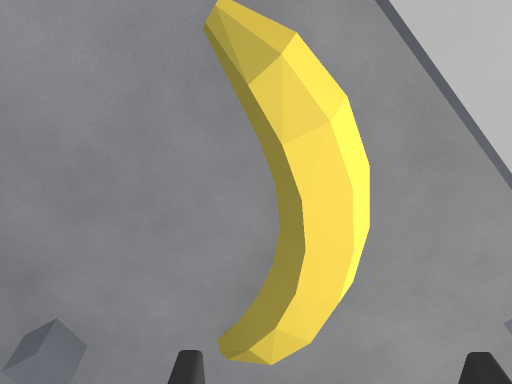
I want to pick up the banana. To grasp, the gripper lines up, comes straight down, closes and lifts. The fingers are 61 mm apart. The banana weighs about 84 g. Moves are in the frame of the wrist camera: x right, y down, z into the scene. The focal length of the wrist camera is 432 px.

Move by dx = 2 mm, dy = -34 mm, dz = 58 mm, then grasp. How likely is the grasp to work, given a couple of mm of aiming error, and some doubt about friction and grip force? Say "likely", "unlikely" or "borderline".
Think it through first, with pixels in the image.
Open fingertips: (227, 224) and (390, 225)
Their height above the table: 12 mm
Way in: clear.
The fingers overlap it by 17 mm from their tips.
Width at the pads: 33 mm
Once gripped, the pads press on it head-on.
Weight: about 84 g
Center of mass: (298, 225), 9 mm horizontally from the middle of where it's gripped
The pads can hold that.
Answer: likely
